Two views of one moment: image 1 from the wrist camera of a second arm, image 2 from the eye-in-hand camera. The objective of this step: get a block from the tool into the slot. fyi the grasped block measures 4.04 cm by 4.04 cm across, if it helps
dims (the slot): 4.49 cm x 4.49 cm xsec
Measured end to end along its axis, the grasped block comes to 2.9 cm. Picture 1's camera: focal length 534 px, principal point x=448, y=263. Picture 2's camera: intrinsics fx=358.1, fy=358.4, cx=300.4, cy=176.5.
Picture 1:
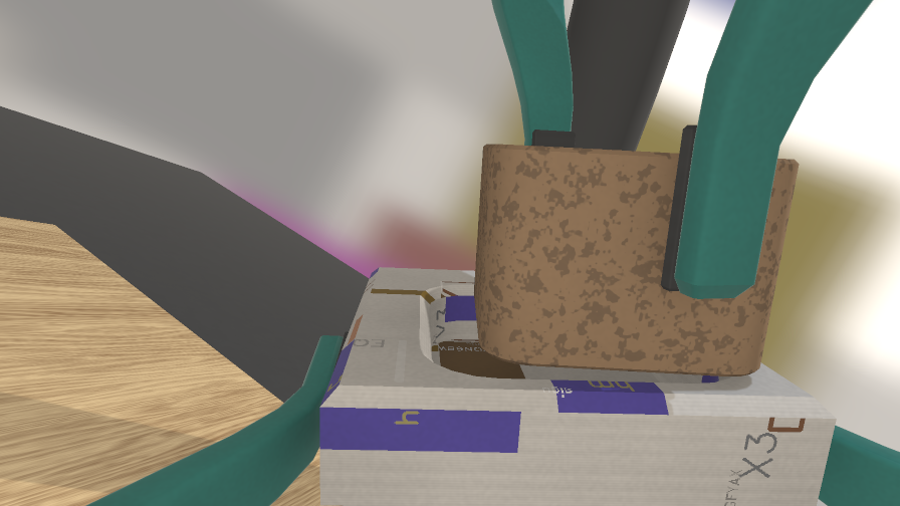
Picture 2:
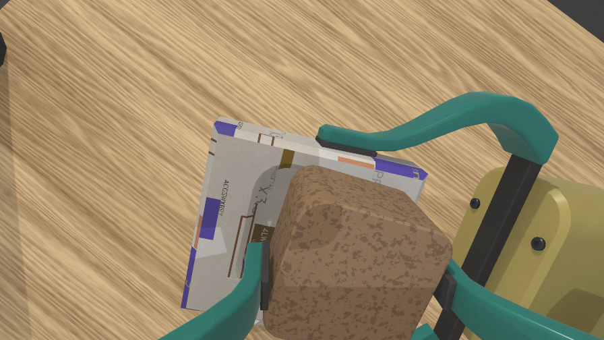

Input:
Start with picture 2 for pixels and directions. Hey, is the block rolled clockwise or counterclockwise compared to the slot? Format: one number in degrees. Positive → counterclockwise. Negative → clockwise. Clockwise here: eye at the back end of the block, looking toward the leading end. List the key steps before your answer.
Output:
Across its leading end, its midline runs from x=279, y=218 to x=392, y=248
Matched to the slot, that would run from x=278, y=221 to x=393, y=244
So it's rolled about 4° clockwise
=> -4
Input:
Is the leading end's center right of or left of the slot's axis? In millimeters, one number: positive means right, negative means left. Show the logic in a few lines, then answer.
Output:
Leading end at x=337, y=233, slot at x=316, y=241
Gap along the axis ≈ 1.8 mm
Pushed straight in, it lands at x=336, y=230
Its miss has a component of 22.0 px right
Scale that way ≈ 3.01 px/mm
Offset = 22.0 / 3.01 = 7.3 mm
=> 7.3
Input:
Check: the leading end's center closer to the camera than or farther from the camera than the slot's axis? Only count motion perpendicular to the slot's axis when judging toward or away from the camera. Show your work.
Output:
Picture 2: leading end at x=337, y=233, slot at x=316, y=241
Picture 1: leading end at x=593, y=323, slot at x=554, y=322
Let g be the gap along the axis, d the offset away from picture 2's camera, and s the offset to the right in picture 2
s ≈ 7.3 mm
In picture 2 it looks -1.1 mm out along the axis: 0.5 g + 0.87 d - 0.05 s = -1.1
In picture 1 it looks 0.5 mm out along the axis: 0.95 g - 0.22 d - 0.22 s = 0.5
Solving: g = 1.8 mm, d = -1.9 mm
=> closer
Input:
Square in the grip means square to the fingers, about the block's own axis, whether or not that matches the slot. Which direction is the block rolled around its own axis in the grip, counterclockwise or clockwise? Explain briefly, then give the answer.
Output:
Across its leading end, its midline runs from x=279, y=218 to x=392, y=248
Square in the fingers, that would run from x=277, y=232 to x=396, y=234
So it's rolled about 15° clockwise
=> clockwise
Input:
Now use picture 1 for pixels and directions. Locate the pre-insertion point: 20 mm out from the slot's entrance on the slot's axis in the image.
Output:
x=565, y=212
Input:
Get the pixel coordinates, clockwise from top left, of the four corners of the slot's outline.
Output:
x=429, y=285, x=628, y=292, x=747, y=378, x=433, y=370
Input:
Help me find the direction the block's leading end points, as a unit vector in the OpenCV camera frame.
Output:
[-0.05, 0.97, 0.22]
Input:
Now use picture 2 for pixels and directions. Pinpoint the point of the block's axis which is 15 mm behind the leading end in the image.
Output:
x=346, y=258
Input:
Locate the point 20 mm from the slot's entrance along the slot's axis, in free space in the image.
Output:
x=324, y=276
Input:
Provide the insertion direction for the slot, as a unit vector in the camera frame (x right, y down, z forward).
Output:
[-0.07, -0.32, 0.94]
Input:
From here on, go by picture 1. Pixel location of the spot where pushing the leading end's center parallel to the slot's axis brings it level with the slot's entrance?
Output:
x=592, y=333
